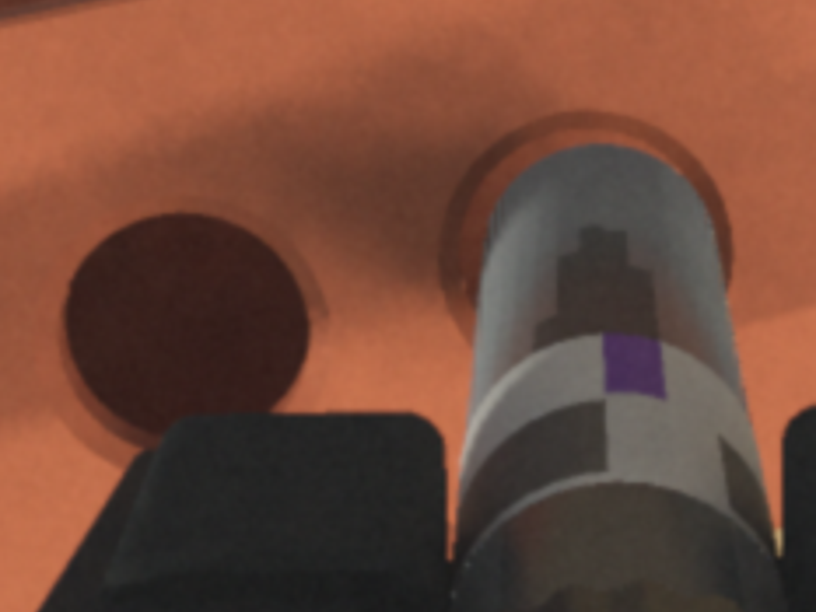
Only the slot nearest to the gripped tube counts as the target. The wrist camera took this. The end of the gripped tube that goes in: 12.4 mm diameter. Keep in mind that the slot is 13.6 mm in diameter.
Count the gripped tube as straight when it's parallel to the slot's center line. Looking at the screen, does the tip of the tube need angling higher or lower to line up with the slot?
Lower
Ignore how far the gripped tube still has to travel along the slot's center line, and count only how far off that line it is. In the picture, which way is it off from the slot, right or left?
right
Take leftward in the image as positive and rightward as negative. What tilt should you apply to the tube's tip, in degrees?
3°
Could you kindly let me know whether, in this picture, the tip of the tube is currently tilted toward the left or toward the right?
The tip is tilted toward the right.
